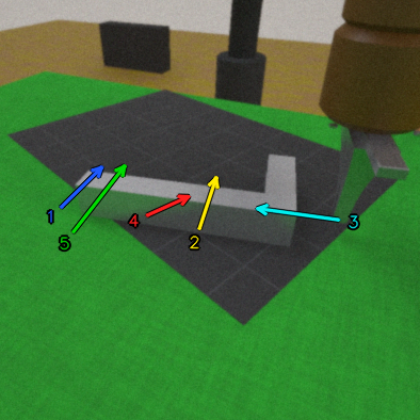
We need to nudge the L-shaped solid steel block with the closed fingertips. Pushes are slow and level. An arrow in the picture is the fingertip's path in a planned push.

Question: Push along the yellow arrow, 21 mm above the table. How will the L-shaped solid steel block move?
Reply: It slides along with almost no turn.

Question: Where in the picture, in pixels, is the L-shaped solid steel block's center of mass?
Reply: [211, 201]

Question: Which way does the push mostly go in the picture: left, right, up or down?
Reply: up

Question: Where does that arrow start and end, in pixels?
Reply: From [199, 228] to [216, 178]
